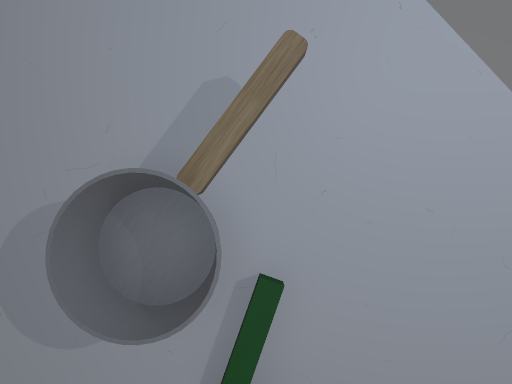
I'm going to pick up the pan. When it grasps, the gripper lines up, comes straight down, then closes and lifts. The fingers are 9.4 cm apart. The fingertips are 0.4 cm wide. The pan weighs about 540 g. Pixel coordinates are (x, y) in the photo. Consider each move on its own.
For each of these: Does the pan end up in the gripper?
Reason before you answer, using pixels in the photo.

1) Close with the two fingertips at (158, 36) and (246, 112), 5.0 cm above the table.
Way in: a finger hits the pan at (247, 108).
Answer: No.

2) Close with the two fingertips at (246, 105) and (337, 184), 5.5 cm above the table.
Way in: a finger hits the pan at (244, 105).
Answer: No.
